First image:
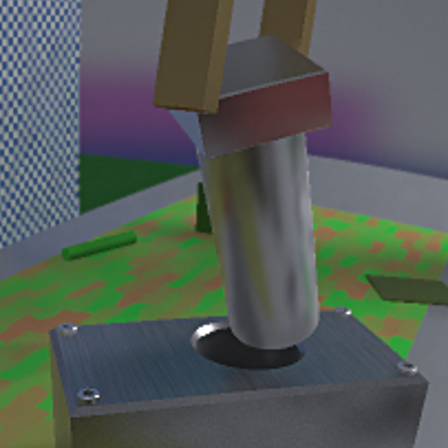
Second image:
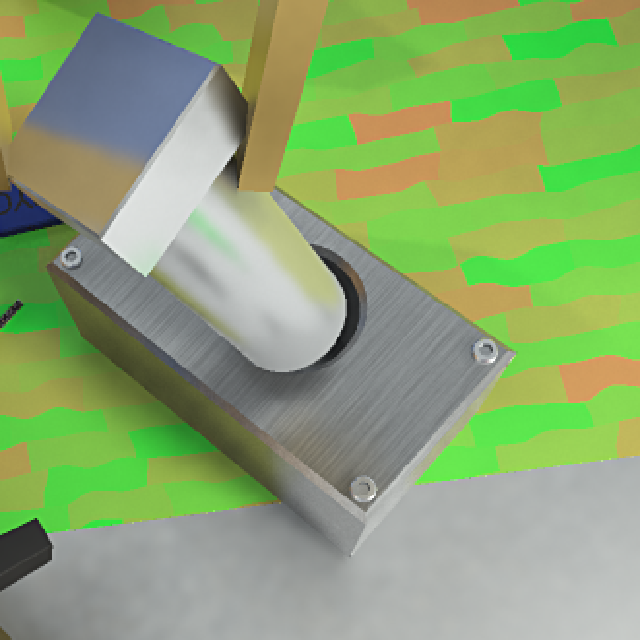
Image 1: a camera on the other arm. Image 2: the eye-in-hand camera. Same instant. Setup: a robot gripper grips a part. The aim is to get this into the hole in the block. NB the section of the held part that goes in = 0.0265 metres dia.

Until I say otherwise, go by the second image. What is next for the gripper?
Swing the part's rear end 22.9 degrees right, pivoting on its leading end. Shift the part 8.1 mm away from the camera. Then guide it straight in.
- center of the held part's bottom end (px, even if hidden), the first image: x=274, y=322
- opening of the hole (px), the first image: x=248, y=343
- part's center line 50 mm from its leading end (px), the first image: x=255, y=178
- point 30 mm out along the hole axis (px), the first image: x=257, y=250
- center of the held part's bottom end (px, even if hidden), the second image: x=293, y=321
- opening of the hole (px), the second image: x=293, y=307
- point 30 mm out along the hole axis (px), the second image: x=295, y=244
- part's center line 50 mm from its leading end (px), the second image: x=192, y=217
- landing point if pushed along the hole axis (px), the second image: x=293, y=337
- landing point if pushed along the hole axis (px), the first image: x=271, y=351
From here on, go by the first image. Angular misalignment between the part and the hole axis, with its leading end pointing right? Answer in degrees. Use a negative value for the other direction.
+10.1
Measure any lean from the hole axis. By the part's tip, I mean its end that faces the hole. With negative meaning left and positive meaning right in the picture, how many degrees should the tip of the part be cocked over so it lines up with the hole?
-10.1°
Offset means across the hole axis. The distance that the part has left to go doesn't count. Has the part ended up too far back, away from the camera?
No
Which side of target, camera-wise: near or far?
Near.
